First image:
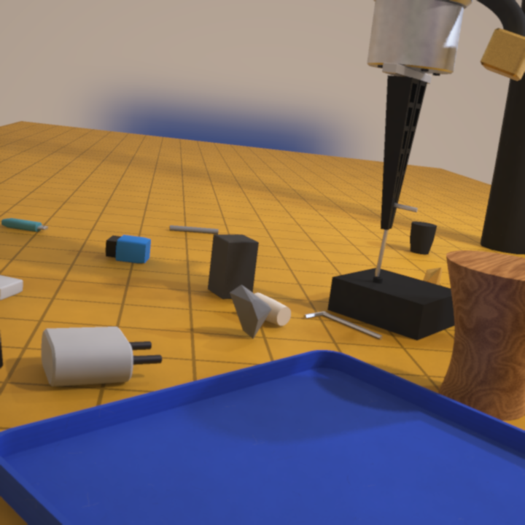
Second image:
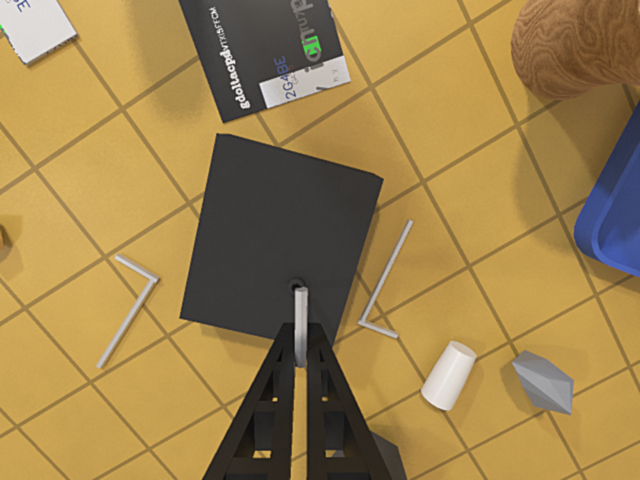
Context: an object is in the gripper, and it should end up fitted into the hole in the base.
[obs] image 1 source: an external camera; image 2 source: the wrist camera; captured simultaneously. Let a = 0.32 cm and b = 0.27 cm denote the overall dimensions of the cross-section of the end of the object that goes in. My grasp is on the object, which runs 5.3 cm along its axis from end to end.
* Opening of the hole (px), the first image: (378, 277)
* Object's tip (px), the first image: (376, 276)
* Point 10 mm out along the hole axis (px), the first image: (380, 263)
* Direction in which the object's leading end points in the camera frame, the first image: [-0.16, 0.96, 0.23]
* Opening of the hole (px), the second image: (296, 288)
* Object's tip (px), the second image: (304, 290)
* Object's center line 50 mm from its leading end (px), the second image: (300, 355)
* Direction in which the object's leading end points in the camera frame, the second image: [-0.02, -0.21, 0.98]
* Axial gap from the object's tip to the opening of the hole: 1.1 mm
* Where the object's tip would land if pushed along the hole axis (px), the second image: (304, 289)
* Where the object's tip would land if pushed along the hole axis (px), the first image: (376, 277)
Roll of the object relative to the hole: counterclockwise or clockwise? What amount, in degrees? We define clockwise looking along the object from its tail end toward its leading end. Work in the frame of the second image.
Can't tell exactly from this view: probably between 4° clockwise and 26° counterclockwise. I'd look again from closer, or from another side.
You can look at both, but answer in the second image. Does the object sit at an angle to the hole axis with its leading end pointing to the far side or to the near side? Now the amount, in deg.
Far side, 2°
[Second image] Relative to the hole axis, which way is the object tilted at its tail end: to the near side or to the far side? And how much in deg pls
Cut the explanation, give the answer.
Near side, 2°
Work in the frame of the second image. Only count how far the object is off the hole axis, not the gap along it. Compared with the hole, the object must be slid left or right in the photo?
Left
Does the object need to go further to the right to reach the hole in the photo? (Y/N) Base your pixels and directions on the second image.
N
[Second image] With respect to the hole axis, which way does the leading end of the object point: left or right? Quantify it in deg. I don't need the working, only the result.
Right, 1°
